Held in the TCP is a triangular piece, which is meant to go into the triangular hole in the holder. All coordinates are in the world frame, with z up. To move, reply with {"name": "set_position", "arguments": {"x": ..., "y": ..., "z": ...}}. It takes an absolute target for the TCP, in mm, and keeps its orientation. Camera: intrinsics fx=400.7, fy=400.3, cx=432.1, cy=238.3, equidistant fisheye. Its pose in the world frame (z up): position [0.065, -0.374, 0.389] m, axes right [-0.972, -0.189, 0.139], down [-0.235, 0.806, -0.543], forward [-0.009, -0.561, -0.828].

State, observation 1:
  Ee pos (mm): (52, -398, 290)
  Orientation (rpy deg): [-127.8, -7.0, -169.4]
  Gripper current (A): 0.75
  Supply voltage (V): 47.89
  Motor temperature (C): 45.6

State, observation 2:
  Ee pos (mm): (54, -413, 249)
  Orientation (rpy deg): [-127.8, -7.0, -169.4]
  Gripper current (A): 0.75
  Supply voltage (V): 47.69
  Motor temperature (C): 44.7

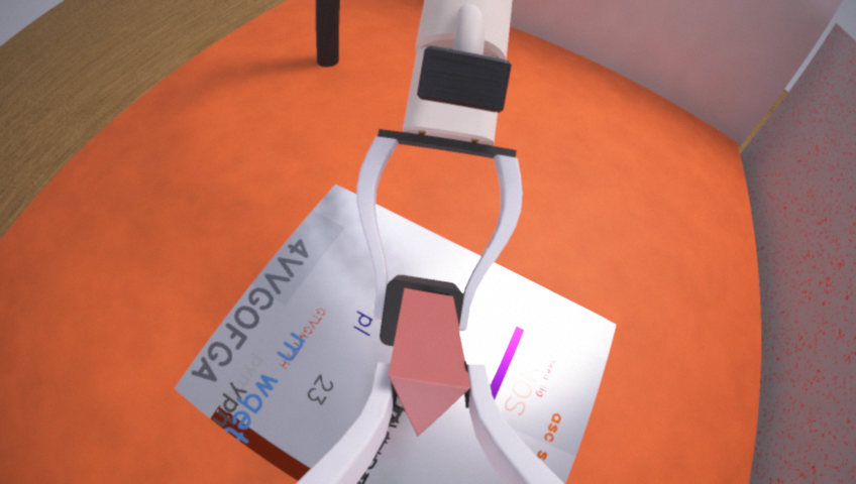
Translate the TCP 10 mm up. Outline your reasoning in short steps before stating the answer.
Now at (54, -413, 249)
Move by (0, 0, 10)
x: 54 + 0 = 54
y: -413 + 0 = -413
z: 249 + 10 = 259
Final answer: {"name": "set_position", "arguments": {"x": 54, "y": -413, "z": 259}}
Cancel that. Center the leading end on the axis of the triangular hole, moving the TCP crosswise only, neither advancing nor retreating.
{"name": "set_position", "arguments": {"x": 54, "y": -411, "z": 247}}
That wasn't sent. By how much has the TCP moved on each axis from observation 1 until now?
(2, -15, -41)
